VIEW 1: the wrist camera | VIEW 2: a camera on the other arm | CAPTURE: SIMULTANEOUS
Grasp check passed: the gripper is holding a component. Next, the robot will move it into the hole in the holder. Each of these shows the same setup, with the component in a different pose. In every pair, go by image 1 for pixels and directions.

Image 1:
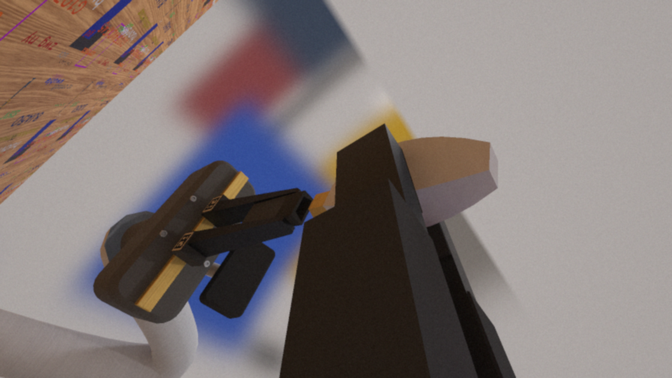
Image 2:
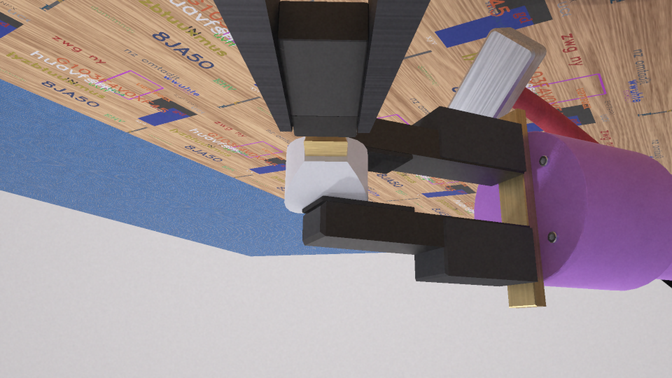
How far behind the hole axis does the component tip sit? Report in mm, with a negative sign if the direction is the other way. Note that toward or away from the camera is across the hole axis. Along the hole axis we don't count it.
0.0

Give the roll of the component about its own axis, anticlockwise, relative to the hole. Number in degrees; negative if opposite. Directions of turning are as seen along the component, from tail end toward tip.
0

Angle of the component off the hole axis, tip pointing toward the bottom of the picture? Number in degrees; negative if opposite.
0

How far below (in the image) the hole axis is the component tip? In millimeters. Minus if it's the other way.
0.0
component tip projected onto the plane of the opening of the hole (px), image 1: (303, 207)
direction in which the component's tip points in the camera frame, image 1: [-0.75, 0.19, 0.64]

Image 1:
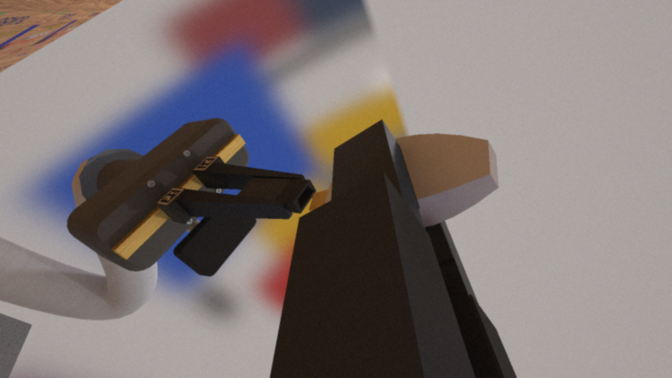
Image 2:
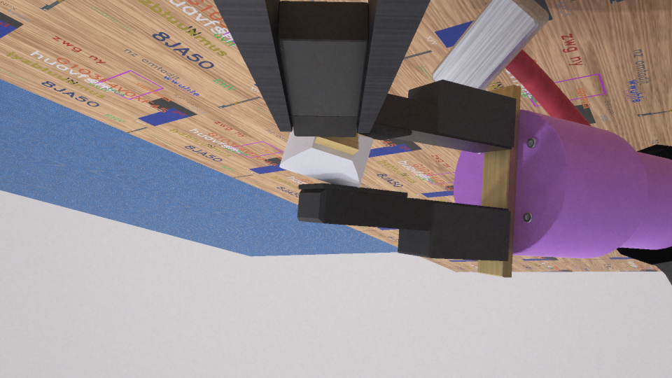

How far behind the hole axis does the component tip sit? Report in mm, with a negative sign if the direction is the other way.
-2.6

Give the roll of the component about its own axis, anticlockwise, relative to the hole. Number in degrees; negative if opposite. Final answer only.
15

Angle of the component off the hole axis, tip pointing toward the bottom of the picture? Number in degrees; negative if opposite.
13

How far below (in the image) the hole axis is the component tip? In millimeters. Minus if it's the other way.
3.6
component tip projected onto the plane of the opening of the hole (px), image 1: (301, 202)
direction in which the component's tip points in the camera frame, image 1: [-0.75, 0.19, 0.64]

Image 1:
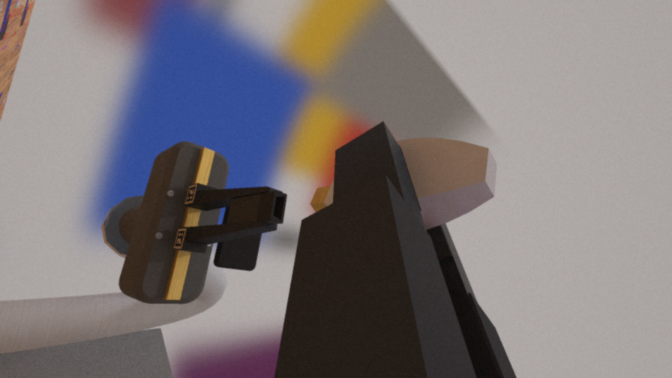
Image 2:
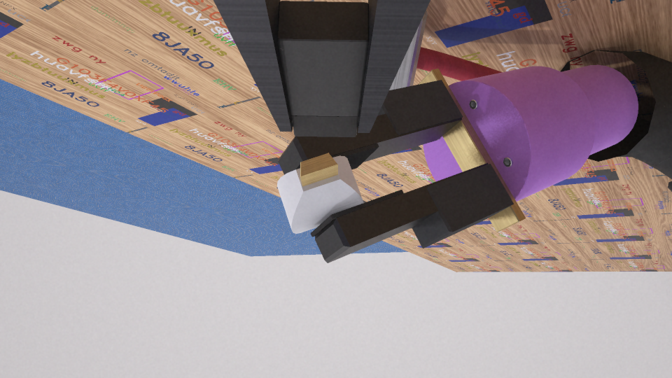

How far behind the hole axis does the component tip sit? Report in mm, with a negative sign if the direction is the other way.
4.2

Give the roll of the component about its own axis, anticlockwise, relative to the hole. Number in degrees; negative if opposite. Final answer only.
-20

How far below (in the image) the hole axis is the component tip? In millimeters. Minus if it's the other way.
-1.7
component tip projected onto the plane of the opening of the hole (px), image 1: (284, 203)
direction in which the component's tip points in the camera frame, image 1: [-0.72, 0.12, 0.69]

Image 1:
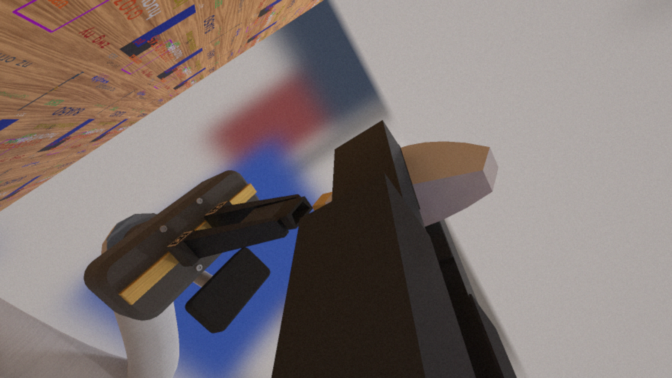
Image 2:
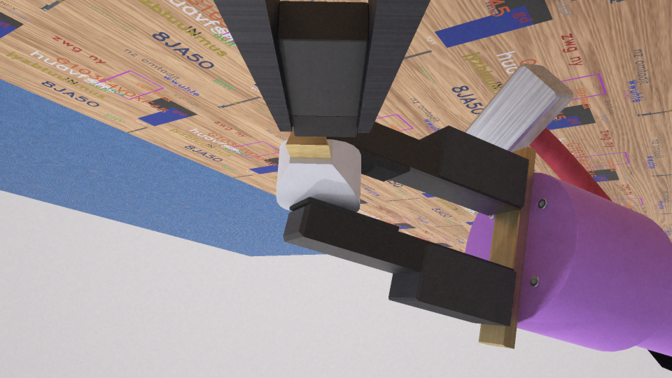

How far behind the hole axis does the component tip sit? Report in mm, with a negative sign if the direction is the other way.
5.2

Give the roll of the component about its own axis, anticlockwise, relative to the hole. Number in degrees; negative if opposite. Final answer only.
2

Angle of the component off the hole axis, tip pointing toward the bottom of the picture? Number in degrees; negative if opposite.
-1

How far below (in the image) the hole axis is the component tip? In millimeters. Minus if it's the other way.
-2.1
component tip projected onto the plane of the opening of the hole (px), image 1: (306, 206)
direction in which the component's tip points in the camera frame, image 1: [-0.70, 0.17, 0.70]

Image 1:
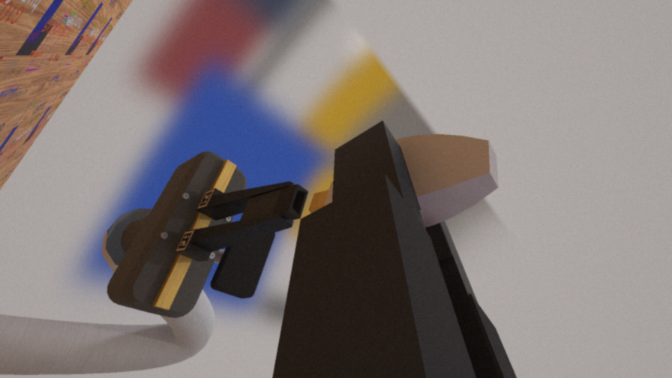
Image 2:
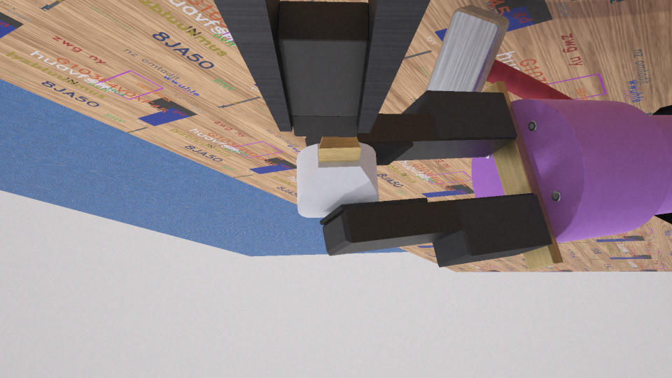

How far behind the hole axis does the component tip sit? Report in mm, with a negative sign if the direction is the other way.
-2.4

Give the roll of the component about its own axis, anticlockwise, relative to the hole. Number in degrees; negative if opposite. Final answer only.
-3

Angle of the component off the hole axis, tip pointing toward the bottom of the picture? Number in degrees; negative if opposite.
0

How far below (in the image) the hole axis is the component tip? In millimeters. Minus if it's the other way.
3.4
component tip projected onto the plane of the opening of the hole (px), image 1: (297, 208)
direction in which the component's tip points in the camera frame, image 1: [-0.75, 0.19, 0.64]
